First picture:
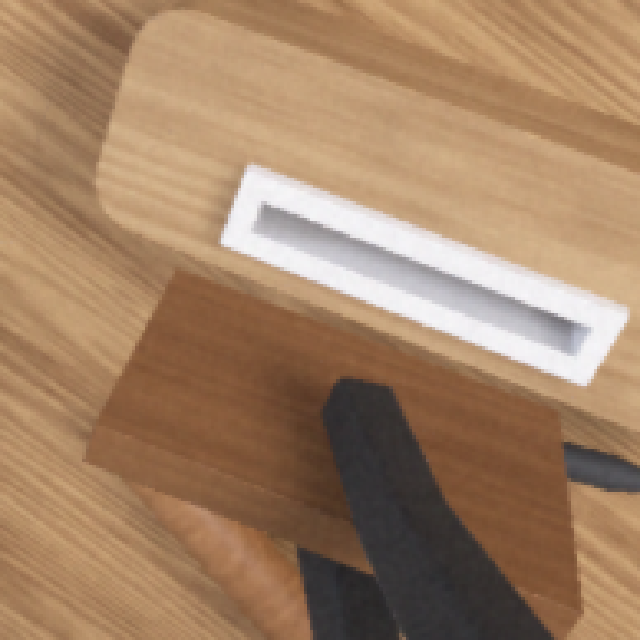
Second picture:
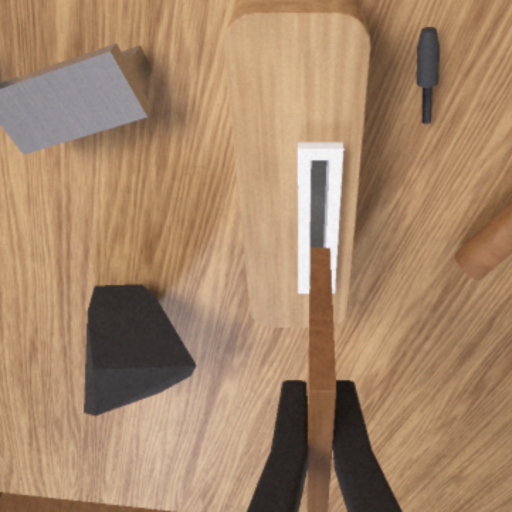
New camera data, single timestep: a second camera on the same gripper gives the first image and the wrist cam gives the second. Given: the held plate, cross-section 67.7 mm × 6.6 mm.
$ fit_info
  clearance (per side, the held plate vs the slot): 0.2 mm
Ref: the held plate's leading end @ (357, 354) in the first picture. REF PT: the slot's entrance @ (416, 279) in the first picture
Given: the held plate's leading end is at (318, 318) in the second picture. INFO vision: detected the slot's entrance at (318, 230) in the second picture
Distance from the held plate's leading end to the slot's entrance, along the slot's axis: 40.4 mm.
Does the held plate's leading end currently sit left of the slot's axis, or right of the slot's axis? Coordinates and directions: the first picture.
left
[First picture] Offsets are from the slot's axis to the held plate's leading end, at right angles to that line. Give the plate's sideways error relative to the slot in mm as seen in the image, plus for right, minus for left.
-7.1 mm
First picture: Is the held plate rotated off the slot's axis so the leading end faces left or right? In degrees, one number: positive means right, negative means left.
-2
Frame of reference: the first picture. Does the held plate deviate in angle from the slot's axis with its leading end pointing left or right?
left
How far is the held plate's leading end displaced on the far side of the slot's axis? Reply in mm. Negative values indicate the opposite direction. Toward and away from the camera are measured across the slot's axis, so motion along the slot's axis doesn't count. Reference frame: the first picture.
-2.4
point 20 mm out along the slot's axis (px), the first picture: (407, 323)
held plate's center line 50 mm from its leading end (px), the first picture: (328, 520)
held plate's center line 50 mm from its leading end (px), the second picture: (319, 450)
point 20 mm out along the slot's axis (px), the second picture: (319, 264)
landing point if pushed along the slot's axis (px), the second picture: (315, 243)
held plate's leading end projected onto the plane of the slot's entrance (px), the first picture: (382, 261)
